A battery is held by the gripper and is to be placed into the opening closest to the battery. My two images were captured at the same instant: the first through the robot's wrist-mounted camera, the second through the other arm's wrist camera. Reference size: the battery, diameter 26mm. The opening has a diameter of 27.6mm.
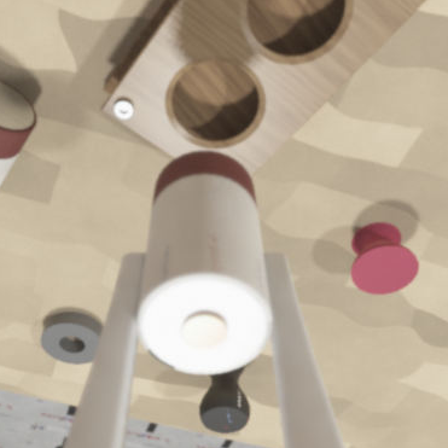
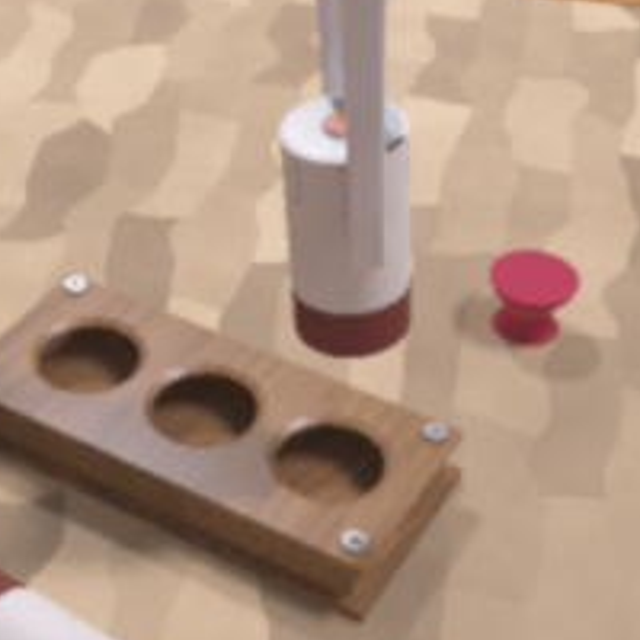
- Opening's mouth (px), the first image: (215, 105)
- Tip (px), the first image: (204, 195)
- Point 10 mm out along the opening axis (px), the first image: (214, 120)
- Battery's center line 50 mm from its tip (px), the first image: (204, 328)
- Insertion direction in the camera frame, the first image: [0.03, -0.67, 0.75]
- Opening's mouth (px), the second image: (330, 458)
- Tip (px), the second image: (352, 322)
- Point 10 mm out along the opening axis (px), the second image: (332, 429)
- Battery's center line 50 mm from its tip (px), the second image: (343, 126)
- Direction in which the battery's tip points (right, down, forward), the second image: [0.08, 0.73, 0.67]
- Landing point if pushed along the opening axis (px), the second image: (340, 463)
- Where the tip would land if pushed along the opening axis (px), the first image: (208, 111)
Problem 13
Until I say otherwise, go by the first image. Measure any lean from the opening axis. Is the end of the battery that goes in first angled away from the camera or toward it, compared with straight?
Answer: away
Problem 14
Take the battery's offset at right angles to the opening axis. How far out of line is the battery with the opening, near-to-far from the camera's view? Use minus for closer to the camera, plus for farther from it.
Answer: +2.3 mm
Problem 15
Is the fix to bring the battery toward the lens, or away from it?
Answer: Toward the lens, 2.3 mm.
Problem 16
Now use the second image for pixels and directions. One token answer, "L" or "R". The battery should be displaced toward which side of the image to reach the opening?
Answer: L
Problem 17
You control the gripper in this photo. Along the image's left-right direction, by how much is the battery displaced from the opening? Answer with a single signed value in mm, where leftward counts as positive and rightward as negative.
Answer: -2.6 mm
